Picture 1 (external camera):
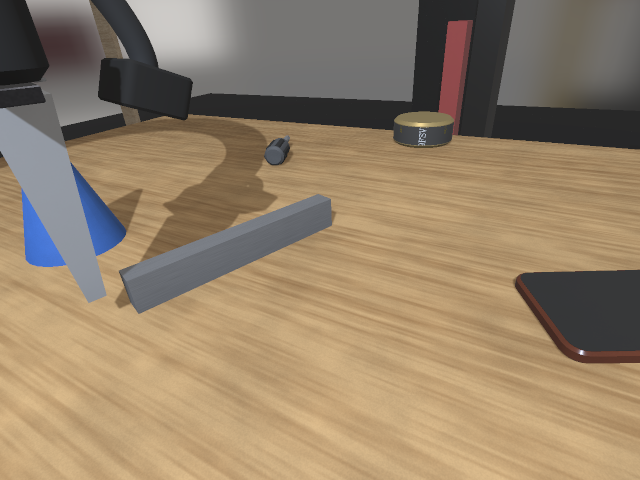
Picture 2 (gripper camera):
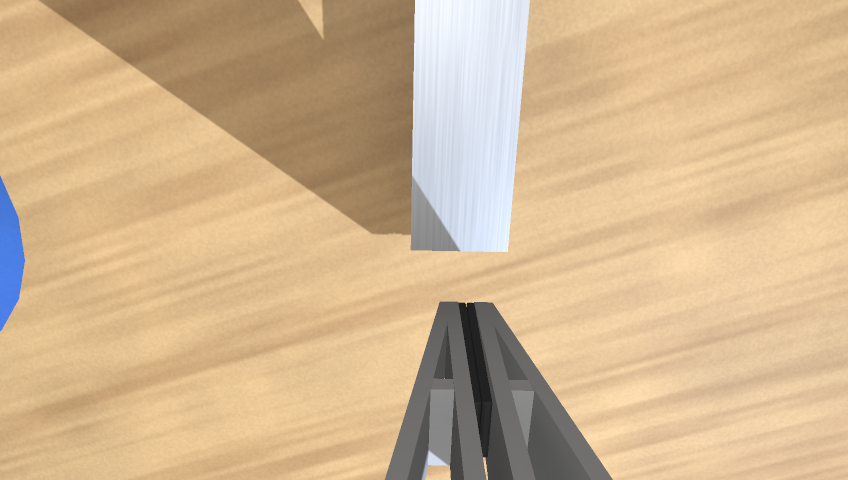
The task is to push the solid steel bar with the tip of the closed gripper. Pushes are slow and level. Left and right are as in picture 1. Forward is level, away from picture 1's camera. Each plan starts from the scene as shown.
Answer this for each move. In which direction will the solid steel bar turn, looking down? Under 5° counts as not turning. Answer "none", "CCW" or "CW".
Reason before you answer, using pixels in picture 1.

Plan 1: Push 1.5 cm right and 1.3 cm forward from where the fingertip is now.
Center of mass: (243, 244)
Path: (95, 295) to (130, 281)
Looking along the push, its line passes 0.2 cm right of the center of mass.
That leaves almost no lever to turn it.
Answer: none

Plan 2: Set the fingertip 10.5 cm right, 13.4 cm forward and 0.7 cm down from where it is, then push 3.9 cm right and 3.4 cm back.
Center of mass: (243, 244)
Path: (287, 206) to (330, 221)
Looking along the push, its line passes 6.8 cm left of the center of mass.
Pushing on the left turns it clockwise.
Answer: CW

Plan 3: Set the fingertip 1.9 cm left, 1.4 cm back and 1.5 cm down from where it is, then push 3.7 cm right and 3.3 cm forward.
Center of mass: (243, 244)
Path: (60, 330) to (144, 294)
The line of the push goes through the center of mass.
That leaves almost no lever to turn it.
Answer: none
